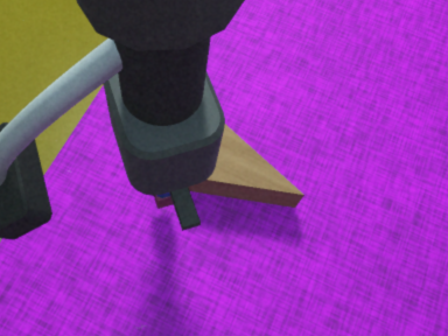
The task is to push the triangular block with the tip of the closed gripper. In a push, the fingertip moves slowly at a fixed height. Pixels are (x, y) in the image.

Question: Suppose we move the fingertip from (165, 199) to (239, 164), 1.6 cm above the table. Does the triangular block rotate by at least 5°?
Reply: Yes.
